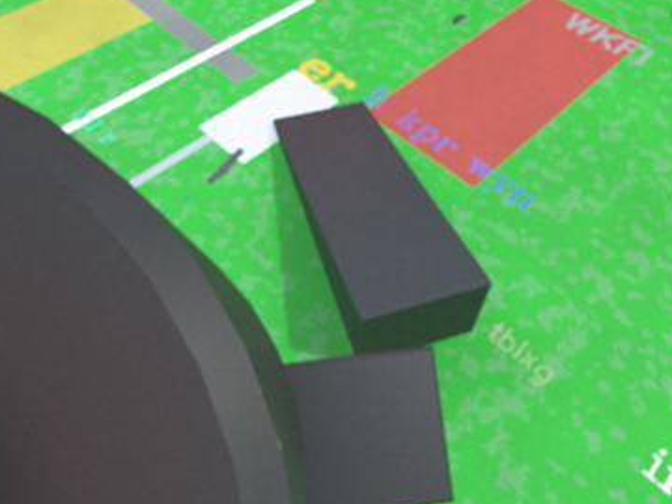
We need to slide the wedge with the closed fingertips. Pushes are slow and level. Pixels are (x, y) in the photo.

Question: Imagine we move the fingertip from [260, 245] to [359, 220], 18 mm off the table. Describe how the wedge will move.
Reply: It slides along with almost no turn.
